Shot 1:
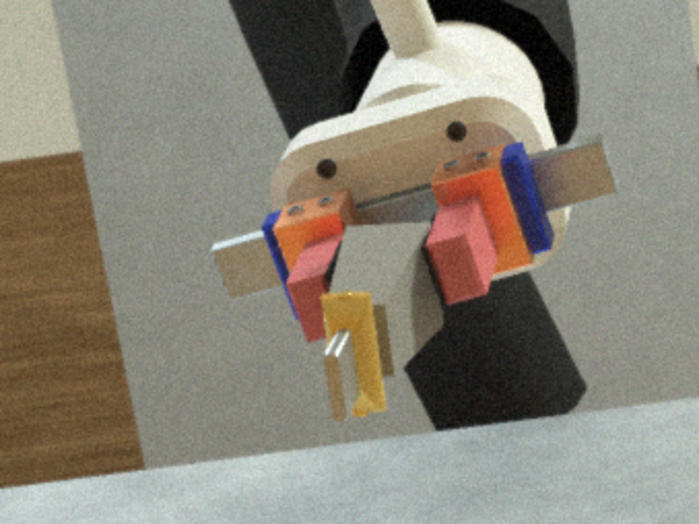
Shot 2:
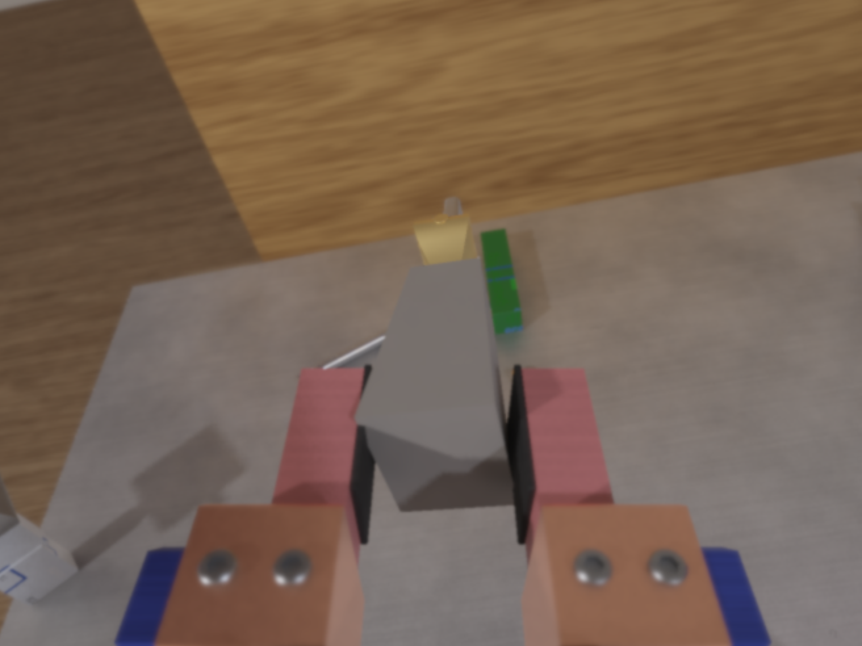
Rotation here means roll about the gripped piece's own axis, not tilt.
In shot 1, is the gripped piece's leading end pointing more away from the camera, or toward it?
Toward

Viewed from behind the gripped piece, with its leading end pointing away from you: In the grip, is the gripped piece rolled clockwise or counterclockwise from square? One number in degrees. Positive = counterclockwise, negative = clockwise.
11.9

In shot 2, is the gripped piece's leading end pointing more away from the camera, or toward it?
Away
